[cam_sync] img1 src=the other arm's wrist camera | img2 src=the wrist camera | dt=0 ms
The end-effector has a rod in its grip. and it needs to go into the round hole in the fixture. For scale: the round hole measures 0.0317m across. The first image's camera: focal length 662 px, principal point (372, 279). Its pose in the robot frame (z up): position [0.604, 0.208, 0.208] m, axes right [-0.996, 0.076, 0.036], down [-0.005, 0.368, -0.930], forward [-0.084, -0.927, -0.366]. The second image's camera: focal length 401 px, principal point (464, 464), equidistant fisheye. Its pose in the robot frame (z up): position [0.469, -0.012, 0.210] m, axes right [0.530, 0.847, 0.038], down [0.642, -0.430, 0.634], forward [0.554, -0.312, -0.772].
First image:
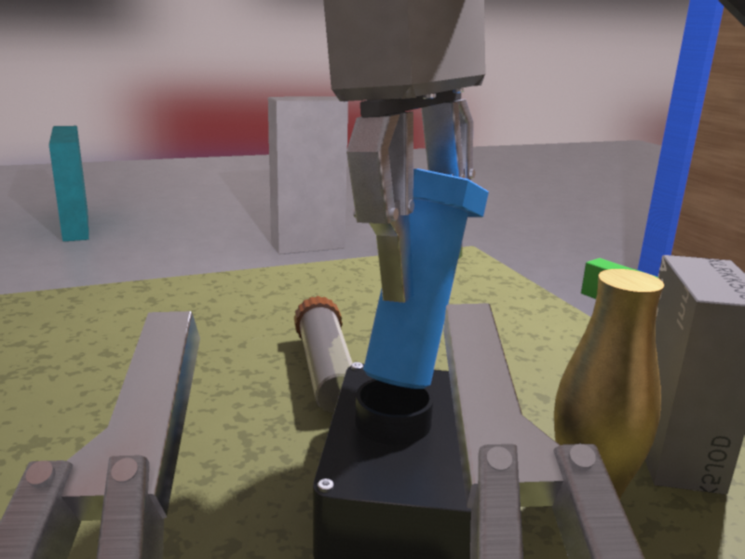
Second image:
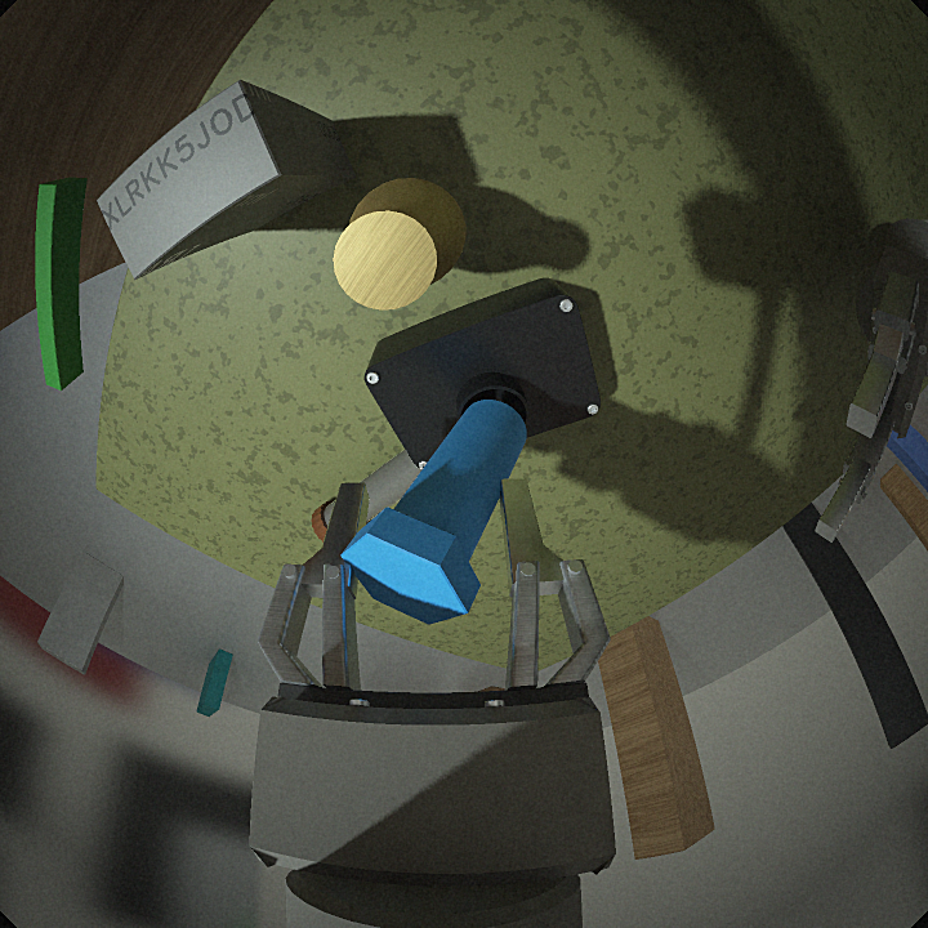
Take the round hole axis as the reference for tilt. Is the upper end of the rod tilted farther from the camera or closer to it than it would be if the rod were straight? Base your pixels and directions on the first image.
farther
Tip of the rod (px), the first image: (395, 380)
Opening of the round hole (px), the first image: (394, 395)
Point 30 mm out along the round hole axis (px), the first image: (398, 336)
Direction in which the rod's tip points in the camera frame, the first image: [-0.22, 0.98, 0.00]
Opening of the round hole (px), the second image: (493, 418)
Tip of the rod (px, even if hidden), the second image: (495, 427)
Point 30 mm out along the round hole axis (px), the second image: (500, 457)
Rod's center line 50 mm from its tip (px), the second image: (453, 497)
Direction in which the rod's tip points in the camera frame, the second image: [0.37, -0.59, 0.72]
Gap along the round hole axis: 7.9 mm
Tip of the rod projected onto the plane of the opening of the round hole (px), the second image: (493, 417)
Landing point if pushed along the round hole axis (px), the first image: (395, 395)

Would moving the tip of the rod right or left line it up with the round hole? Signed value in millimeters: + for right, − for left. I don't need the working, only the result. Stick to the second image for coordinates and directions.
0.0
